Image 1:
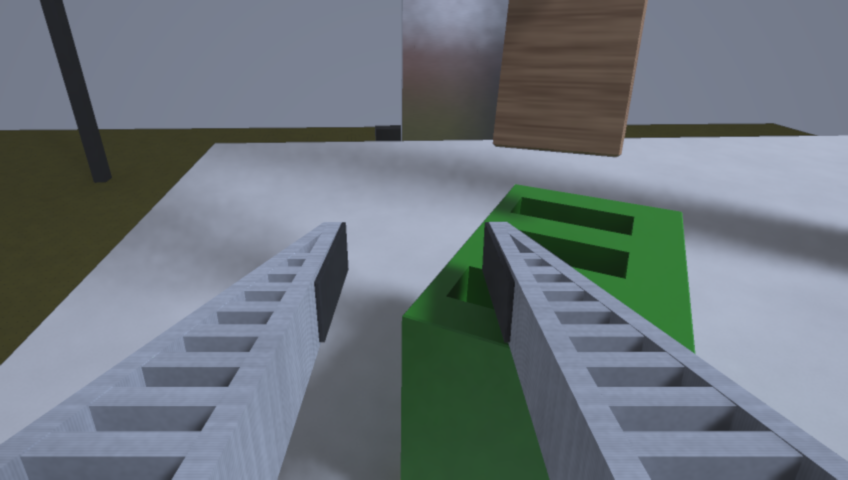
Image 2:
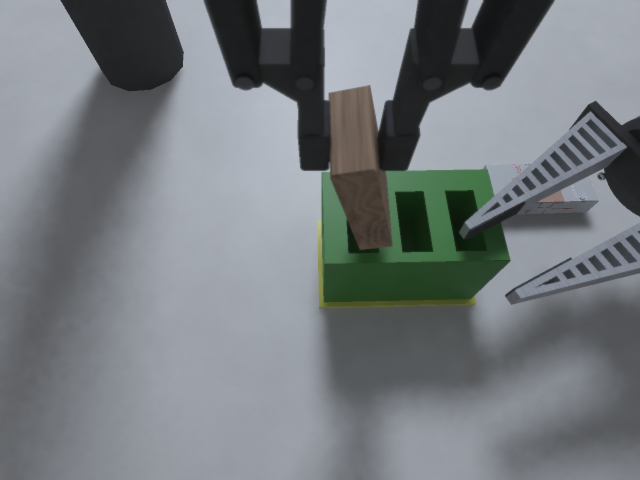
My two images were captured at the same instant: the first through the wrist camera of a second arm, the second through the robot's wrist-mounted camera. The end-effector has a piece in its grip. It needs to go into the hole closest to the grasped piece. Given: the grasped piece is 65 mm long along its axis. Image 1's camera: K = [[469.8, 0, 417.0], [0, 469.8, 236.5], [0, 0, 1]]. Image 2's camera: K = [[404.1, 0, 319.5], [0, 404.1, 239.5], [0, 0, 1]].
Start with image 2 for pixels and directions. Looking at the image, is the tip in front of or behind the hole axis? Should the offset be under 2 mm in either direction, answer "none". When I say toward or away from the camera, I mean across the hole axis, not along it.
In front

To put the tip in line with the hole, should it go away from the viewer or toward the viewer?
Away

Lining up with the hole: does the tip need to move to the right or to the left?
Left

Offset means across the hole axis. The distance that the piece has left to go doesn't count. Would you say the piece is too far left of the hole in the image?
No

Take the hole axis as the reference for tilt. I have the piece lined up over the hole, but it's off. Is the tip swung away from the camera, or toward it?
Away from the camera.

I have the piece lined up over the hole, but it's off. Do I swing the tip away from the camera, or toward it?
Toward the camera.

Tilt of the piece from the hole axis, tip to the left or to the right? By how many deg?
13° right

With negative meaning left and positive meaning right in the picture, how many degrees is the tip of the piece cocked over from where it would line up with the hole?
13°

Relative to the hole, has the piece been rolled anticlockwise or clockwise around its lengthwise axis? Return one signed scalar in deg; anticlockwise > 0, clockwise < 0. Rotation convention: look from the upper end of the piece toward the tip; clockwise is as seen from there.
-1

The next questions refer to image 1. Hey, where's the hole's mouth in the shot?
x=572, y=214

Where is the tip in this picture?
x=556, y=151

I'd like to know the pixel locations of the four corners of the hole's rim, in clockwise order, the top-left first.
x=521, y=196, x=634, y=216, x=631, y=235, x=509, y=212

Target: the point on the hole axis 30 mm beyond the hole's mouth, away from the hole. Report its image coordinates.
x=588, y=122

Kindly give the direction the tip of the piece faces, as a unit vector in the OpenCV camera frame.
[-0.08, 0.97, 0.21]

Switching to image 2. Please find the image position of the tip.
x=374, y=213

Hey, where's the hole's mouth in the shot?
x=361, y=221

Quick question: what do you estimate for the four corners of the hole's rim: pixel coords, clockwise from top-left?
x=344, y=192, x=373, y=192, x=379, y=252, x=348, y=253

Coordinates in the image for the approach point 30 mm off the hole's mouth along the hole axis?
x=367, y=190

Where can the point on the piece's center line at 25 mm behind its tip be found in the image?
x=366, y=187

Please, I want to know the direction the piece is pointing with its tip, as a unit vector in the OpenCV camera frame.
[0.24, 0.39, 0.89]

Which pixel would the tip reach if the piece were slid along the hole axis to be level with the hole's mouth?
x=369, y=233

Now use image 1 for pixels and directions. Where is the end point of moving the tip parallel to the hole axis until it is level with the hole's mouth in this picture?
x=546, y=214

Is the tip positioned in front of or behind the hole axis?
In front
